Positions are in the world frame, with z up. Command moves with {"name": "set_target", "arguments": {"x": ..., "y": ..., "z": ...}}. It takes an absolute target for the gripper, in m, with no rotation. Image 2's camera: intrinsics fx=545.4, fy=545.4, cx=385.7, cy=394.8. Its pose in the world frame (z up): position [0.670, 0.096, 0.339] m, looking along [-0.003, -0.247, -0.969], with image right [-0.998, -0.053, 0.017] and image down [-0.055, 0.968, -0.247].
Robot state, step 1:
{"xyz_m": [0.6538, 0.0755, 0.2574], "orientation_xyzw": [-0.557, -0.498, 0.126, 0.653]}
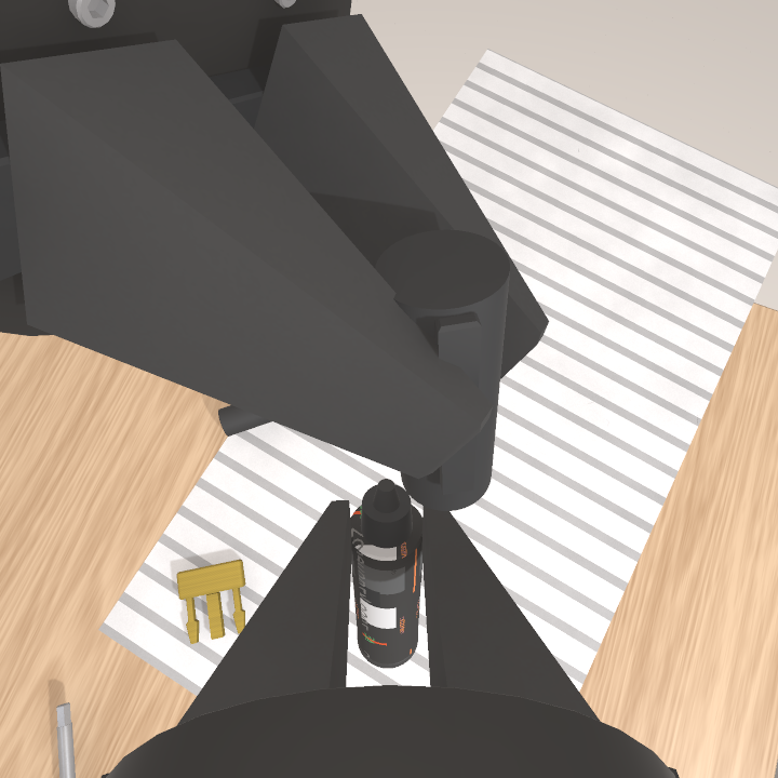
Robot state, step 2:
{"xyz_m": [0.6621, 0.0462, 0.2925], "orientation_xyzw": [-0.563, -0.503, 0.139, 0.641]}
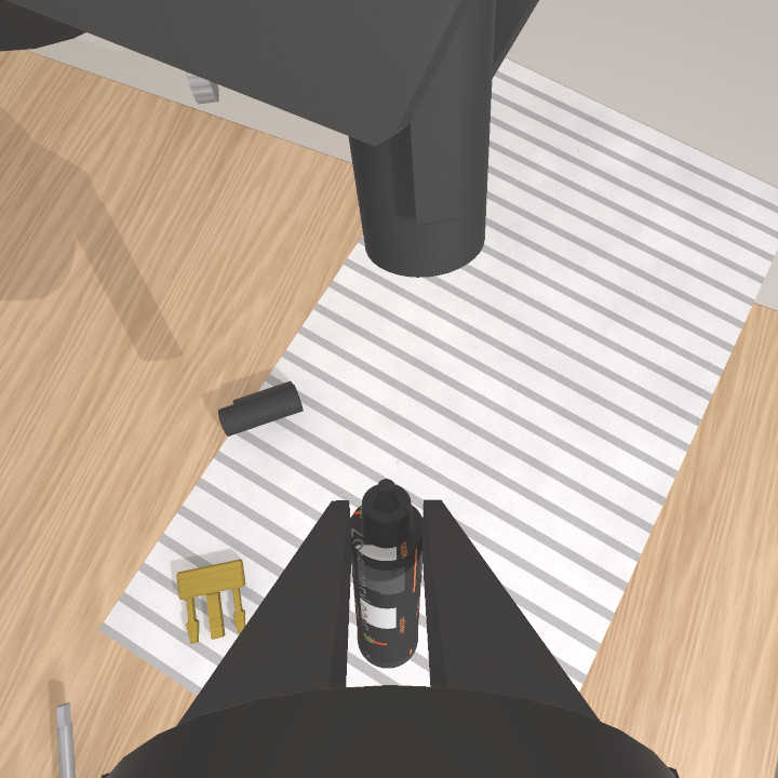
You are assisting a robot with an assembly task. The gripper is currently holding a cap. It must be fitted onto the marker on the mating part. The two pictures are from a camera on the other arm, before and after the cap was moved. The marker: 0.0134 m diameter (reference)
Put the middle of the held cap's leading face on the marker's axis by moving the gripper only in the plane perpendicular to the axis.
{"name": "set_target", "arguments": {"x": 0.6684, "y": 0.0406, "z": 0.2882}}

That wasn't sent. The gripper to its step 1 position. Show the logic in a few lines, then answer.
Now at [0.6621, 0.0462, 0.2925]
Move by [-0.0083, 0.0293, -0.0351]
x: 0.6621 - 0.0083 = 0.6538
y: 0.0462 + 0.0293 = 0.0755
z: 0.2925 - 0.0351 = 0.2574
So: {"name": "set_target", "arguments": {"x": 0.6538, "y": 0.0755, "z": 0.2574}}
